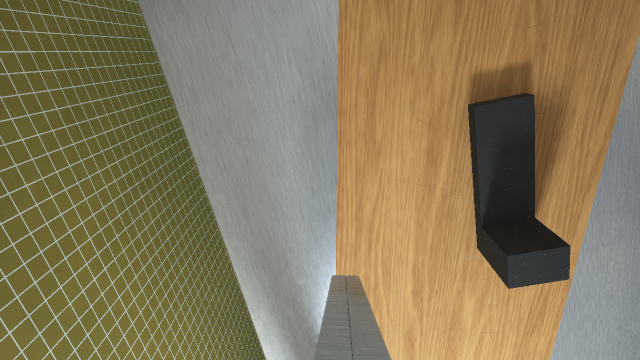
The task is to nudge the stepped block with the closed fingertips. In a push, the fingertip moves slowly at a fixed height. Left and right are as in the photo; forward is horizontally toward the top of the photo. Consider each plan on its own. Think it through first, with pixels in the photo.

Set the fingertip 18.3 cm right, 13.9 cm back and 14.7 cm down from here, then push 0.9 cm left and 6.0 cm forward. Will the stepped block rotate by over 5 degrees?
Center of mass: (511, 210)
Path: (532, 313) to (535, 256)
Looking along the push, its line passes 0.2 cm right of the center of mass.
That leaves almost no lever to turn it.
Answer: No

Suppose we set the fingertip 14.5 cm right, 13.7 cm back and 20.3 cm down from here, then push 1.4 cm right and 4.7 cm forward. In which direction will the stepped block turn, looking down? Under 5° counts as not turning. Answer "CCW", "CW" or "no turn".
Center of mass: (511, 210)
Path: (468, 275) to (488, 236)
Looking along the push, its line passes 0.1 cm right of the center of mass.
That leaves almost no lever to turn it.
Answer: no turn

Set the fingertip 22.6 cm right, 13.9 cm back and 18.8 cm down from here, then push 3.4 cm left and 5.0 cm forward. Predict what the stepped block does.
Center of mass: (511, 210)
Path: (553, 285) to (529, 242)
The line of the push goes through the center of mass.
That leaves almost no lever to turn it.
Answer: It slides along with almost no turn.
